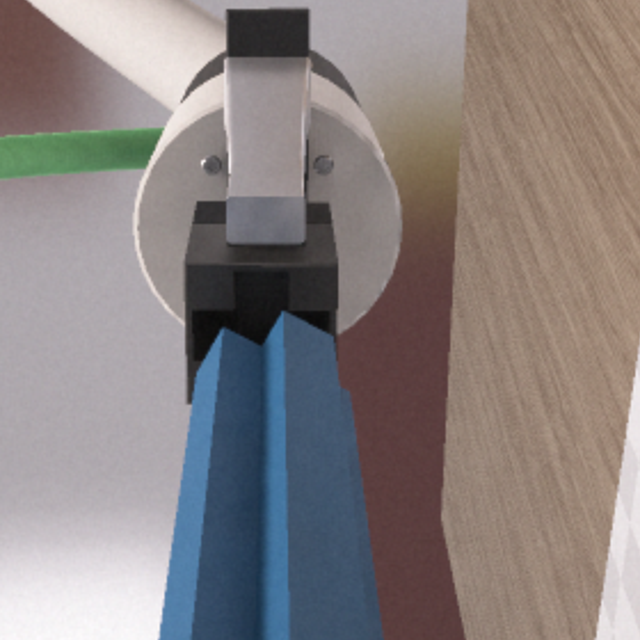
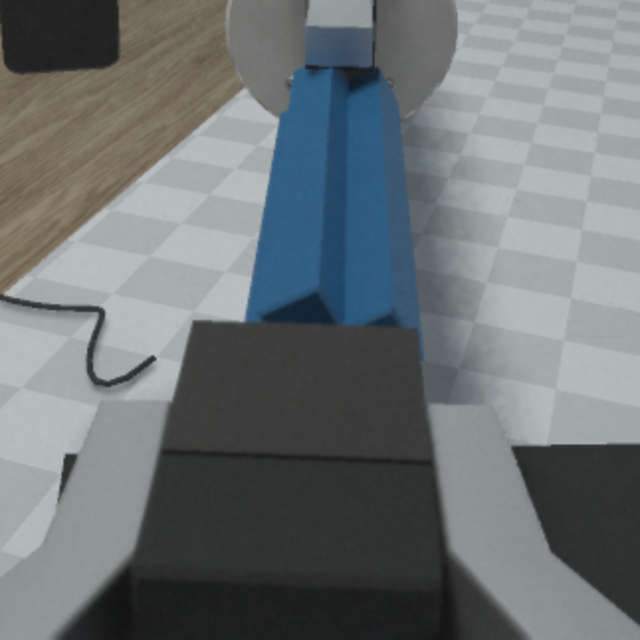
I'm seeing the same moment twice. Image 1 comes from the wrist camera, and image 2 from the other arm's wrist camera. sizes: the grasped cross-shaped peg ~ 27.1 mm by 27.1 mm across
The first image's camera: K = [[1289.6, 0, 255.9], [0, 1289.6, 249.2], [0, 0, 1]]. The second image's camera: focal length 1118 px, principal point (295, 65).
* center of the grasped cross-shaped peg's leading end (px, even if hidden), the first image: (273, 381)
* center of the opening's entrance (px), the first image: (261, 335)
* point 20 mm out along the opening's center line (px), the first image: (260, 376)
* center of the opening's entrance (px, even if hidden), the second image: (303, 416)
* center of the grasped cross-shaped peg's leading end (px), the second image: (329, 370)
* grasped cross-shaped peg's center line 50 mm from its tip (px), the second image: (334, 220)
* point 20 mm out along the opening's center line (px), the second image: (309, 336)
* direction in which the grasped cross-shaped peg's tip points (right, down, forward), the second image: [-0.05, 0.33, -0.94]
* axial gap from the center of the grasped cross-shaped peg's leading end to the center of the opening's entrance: 1.49 cm
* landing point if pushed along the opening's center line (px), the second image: (326, 432)
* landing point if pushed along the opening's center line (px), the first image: (273, 351)

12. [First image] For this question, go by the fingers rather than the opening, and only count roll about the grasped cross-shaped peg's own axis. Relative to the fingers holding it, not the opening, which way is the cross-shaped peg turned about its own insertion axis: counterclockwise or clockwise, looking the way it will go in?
Clockwise

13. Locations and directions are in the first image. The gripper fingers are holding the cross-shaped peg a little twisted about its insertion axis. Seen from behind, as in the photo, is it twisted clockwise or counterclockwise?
Clockwise

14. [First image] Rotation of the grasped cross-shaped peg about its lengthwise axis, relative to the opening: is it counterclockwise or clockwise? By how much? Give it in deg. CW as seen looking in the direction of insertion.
clockwise, 29°

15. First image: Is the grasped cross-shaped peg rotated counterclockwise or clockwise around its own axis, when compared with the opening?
clockwise

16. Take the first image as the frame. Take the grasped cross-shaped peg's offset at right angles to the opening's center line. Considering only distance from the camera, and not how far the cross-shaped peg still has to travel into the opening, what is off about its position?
It is too far from the camera

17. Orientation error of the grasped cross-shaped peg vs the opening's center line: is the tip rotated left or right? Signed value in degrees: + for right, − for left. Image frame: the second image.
0

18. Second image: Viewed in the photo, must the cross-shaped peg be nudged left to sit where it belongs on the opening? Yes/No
Yes
